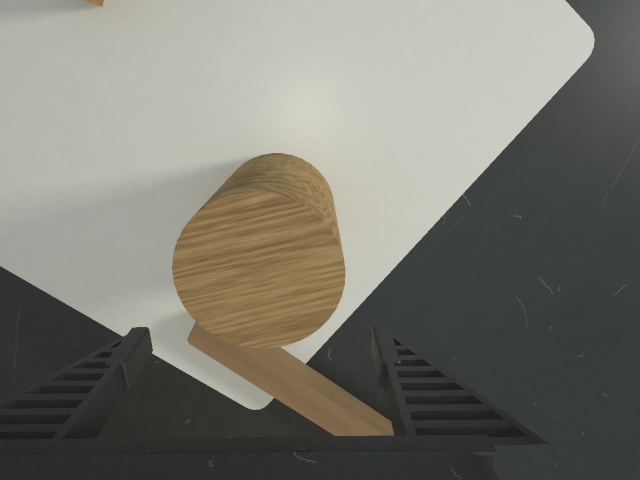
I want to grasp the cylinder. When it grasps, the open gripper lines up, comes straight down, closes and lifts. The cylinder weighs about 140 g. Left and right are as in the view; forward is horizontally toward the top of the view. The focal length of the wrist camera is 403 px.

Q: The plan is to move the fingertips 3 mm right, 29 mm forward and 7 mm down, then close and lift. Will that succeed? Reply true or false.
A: true
